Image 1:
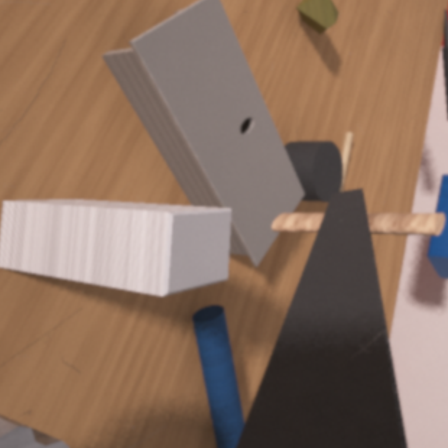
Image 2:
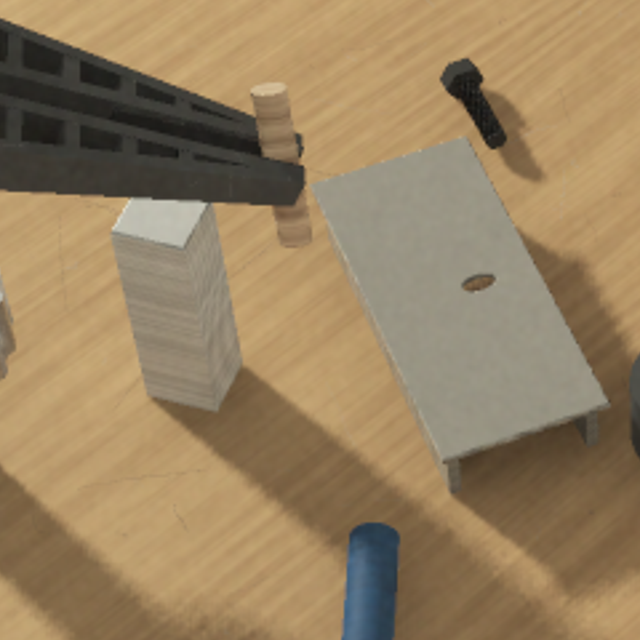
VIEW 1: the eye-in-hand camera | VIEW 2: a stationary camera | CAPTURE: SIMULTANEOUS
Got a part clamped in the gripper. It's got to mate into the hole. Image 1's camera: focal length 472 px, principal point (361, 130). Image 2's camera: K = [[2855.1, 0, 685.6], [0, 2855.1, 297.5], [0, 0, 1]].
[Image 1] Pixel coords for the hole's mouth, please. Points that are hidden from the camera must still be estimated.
(247, 125)

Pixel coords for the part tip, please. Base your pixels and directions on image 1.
(280, 222)

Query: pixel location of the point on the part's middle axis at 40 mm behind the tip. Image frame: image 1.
(413, 223)

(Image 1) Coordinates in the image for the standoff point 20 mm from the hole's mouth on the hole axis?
(290, 124)

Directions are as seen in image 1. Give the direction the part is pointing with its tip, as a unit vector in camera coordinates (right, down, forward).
[-0.87, 0.08, 0.48]

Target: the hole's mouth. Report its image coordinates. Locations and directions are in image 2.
(479, 282)

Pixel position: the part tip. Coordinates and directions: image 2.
(296, 241)

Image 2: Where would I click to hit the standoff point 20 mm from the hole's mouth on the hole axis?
(474, 227)

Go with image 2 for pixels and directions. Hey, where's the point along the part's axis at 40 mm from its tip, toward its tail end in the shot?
(272, 111)

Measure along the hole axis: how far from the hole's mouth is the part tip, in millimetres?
39 mm

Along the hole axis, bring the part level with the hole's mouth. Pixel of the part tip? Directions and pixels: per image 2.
(313, 350)

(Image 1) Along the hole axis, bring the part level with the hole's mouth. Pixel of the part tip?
(178, 214)

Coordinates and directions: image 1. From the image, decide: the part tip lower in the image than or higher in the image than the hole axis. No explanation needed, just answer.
Lower

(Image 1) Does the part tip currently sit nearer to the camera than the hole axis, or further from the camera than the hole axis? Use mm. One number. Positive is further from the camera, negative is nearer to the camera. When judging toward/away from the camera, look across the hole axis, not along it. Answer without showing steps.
-32

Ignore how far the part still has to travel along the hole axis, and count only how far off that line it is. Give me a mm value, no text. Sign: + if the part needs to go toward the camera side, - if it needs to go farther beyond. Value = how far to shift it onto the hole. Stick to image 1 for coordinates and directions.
-32

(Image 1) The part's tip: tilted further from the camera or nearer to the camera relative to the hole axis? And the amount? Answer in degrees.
Further, 3 degrees

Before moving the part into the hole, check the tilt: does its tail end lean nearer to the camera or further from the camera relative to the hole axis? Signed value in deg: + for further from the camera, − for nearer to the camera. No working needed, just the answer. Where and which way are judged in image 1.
-3

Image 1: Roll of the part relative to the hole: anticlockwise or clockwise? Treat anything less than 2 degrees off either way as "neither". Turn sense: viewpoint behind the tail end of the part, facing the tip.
Clockwise

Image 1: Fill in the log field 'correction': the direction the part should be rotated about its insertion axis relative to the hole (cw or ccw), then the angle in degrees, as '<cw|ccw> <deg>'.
ccw 16

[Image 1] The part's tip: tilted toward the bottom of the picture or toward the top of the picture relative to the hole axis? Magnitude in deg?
Down, 3 degrees

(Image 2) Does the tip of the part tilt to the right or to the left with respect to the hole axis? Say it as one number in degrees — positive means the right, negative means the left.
1
